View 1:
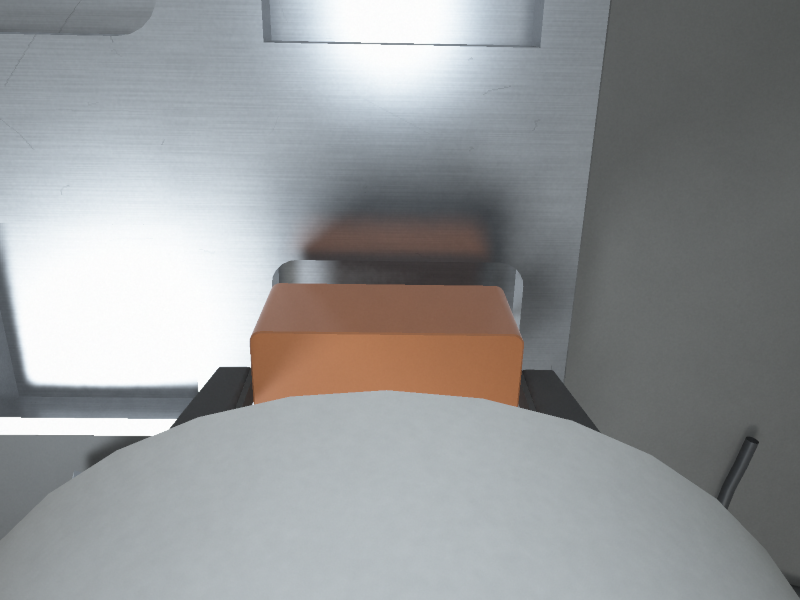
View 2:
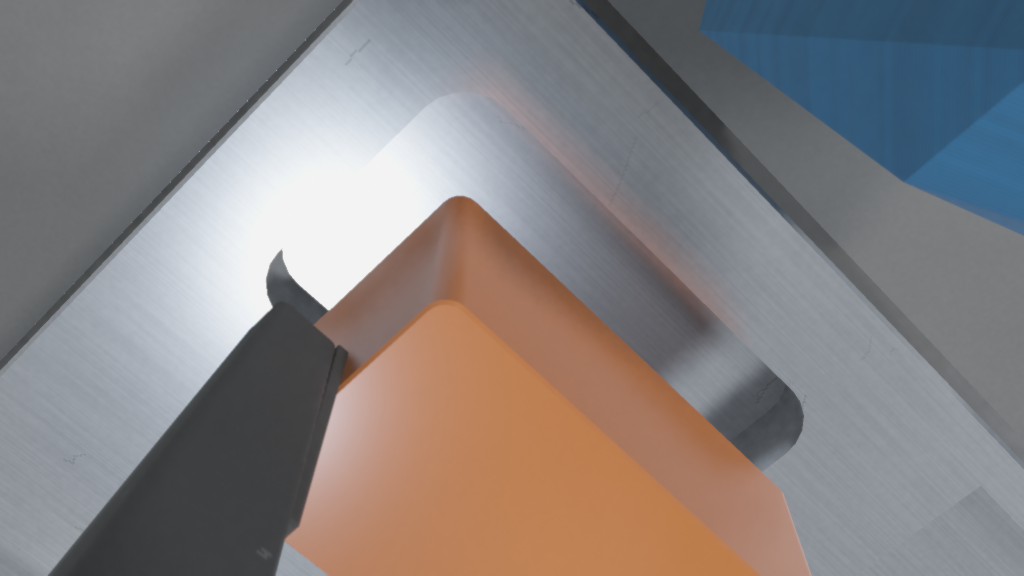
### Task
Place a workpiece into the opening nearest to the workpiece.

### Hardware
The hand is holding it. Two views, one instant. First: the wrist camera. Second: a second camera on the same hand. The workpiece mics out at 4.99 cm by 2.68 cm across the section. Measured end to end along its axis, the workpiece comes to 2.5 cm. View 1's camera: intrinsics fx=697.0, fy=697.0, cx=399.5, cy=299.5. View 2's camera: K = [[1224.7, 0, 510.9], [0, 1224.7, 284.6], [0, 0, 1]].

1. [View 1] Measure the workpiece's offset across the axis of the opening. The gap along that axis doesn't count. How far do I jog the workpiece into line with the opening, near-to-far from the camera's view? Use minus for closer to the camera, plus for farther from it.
+2.5 mm
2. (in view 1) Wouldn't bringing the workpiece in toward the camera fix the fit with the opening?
No
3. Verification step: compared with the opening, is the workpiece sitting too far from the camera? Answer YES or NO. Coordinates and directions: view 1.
NO
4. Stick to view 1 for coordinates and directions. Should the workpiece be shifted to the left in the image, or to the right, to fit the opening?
It should be shifted to the right.
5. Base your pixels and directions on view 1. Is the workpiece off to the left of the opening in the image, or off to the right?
It's off to the left.
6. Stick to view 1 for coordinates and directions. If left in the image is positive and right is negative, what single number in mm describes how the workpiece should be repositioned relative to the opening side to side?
-2.3 mm
